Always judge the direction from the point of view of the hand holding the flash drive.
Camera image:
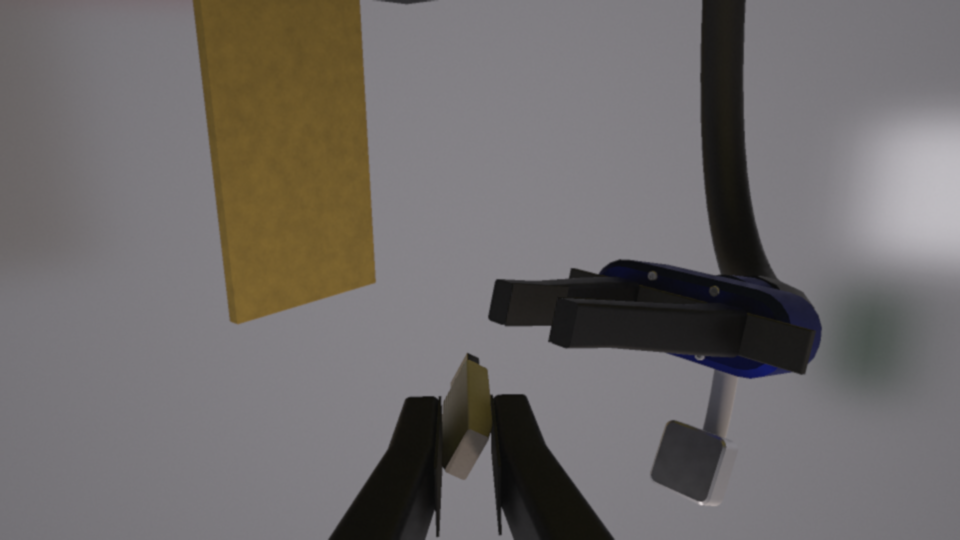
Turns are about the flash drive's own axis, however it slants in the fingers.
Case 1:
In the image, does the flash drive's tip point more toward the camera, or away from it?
away
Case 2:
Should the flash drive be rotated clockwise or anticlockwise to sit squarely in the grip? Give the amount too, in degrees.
anticlockwise, 28 degrees
